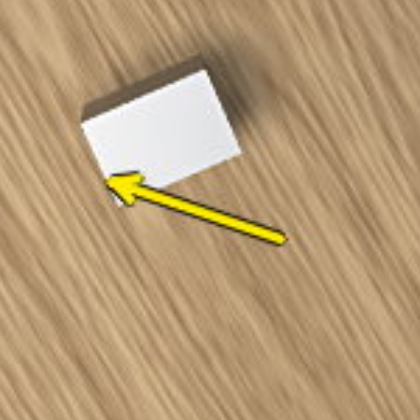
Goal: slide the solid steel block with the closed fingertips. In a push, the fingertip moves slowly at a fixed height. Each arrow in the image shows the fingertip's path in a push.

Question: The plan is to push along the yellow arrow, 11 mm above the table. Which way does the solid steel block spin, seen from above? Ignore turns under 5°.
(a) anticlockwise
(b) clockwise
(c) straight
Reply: b

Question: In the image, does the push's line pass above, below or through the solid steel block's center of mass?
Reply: Below it

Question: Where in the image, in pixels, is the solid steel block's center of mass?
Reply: (160, 128)

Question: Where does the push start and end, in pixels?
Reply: From (280, 239) to (113, 182)
